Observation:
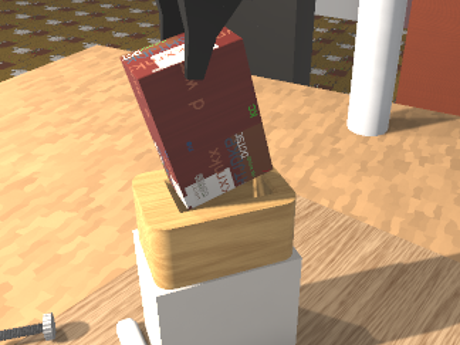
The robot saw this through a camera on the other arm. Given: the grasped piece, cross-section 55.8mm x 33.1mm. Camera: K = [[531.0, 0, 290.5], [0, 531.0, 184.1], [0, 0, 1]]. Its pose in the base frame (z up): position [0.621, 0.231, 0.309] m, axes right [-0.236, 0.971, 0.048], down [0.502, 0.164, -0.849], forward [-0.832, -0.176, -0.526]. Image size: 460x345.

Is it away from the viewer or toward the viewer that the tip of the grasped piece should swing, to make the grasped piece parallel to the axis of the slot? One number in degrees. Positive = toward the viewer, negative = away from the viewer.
6
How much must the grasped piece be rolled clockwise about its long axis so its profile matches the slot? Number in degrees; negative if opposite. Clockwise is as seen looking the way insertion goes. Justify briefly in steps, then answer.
Across its tip, its midline runs from (179, 195) to (260, 157)
Matched to the slot, that would run from (178, 193) to (261, 159)
So it's rolled about 5° anticlockwise
Final answer: 5
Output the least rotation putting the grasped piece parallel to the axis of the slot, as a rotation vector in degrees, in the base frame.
[-10, -10, 0]
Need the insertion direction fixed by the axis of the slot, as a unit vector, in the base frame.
[0.00, 0.00, -1.00]
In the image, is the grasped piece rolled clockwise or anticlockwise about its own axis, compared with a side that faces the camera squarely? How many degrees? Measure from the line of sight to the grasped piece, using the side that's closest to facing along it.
14° anticlockwise
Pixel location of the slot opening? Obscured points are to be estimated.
(220, 186)
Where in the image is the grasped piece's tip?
(220, 176)
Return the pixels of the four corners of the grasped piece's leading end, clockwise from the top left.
(170, 182), (249, 146), (272, 169), (189, 210)
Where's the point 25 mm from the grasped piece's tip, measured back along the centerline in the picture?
(210, 142)
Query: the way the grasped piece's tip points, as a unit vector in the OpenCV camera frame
[0.16, 0.76, 0.63]
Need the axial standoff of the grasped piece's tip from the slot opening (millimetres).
7.2
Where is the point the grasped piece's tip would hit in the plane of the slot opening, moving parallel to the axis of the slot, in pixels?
(221, 186)
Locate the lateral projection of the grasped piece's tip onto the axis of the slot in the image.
(220, 176)
